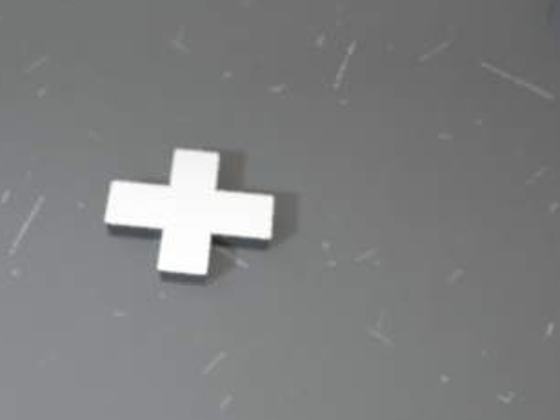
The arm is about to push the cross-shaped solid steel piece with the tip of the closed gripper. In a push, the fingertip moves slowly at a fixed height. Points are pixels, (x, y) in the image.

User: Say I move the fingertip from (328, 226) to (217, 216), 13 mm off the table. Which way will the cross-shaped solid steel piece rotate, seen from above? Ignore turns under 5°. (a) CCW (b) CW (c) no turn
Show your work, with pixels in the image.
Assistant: In the image, it goes mostly left.
The center of mass is at (190, 216).
The push's line passes through the center of mass.
Pushing left, through the center of mass, slides it with almost no turn.
Answer: c
